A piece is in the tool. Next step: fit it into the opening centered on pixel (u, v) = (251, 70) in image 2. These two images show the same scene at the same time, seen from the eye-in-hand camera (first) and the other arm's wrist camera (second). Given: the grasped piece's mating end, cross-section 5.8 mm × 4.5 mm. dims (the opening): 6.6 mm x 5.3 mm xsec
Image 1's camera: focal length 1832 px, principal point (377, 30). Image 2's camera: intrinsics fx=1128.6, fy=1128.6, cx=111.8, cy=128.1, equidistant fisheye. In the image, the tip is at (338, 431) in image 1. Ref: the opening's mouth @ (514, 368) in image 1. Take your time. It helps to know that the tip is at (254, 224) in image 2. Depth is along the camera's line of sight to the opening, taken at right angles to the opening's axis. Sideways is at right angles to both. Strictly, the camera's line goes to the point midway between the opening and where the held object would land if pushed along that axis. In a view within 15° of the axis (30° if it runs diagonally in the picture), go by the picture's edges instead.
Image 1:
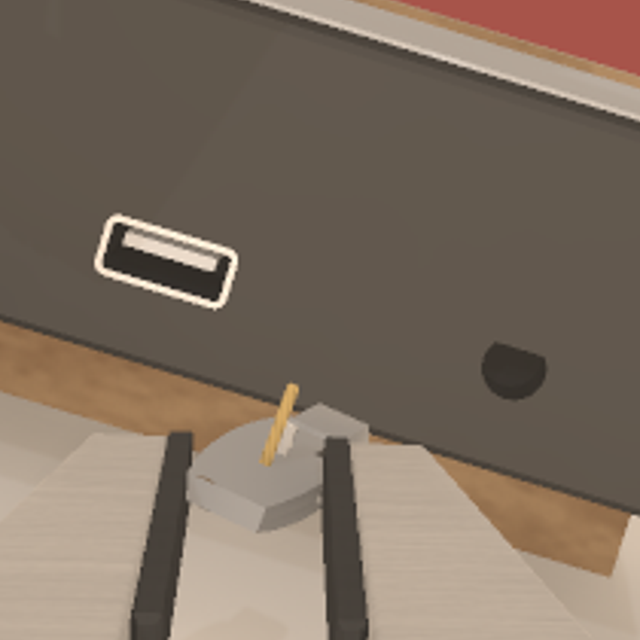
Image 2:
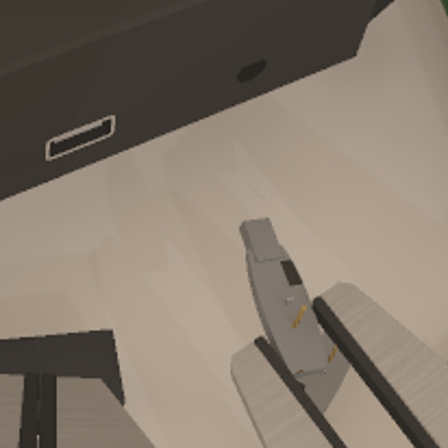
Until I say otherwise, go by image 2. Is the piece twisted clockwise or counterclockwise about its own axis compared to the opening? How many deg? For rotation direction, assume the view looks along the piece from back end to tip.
3° clockwise
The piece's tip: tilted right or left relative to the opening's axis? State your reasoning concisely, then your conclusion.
Tip at (254, 224)
20 mm back along its center line: (289, 322)
If it were straight, that would be at (316, 313)
The difference has a component of 25.8 px left
At about 5.94 px/mm, that's 25.8 / 5.94 = 4.3 mm
Its back end leans asin(4.3 / 20) = 12° that way, so its tip points right
=> right
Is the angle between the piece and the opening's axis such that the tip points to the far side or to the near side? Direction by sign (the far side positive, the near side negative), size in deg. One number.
9
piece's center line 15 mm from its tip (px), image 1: (285, 463)
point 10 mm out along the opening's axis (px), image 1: (520, 394)
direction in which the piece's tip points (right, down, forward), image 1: [0.25, 0.04, 0.97]
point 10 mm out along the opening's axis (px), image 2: (280, 107)
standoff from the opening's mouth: 27.6 mm
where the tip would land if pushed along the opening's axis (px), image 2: (175, 111)
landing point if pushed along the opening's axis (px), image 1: (346, 353)
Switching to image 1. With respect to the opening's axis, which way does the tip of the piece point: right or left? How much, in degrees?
14° right
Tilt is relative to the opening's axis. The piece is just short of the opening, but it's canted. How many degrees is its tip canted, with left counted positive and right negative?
-14°
